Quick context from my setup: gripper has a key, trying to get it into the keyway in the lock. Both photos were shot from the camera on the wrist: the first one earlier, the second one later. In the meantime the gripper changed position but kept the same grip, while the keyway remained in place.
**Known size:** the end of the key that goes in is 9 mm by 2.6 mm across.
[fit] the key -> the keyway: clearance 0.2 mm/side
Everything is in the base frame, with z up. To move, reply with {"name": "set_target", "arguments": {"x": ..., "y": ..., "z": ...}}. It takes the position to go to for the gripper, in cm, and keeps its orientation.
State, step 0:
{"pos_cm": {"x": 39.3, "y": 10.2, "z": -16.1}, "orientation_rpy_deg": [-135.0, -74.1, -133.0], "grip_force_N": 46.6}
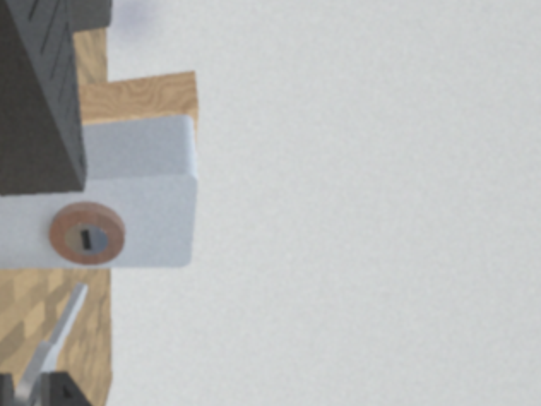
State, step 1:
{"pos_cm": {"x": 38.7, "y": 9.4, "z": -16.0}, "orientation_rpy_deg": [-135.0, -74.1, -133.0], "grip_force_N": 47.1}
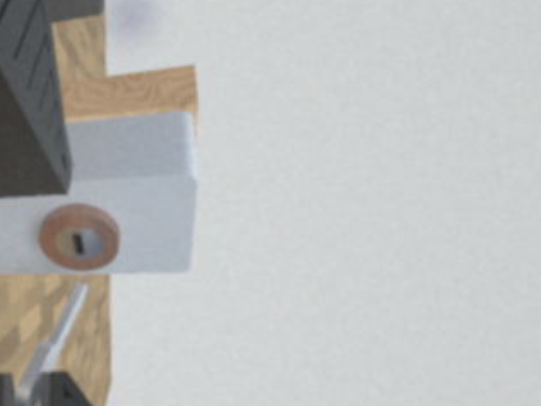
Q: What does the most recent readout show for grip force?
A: 47.1 N

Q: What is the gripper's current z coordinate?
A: -16.0 cm
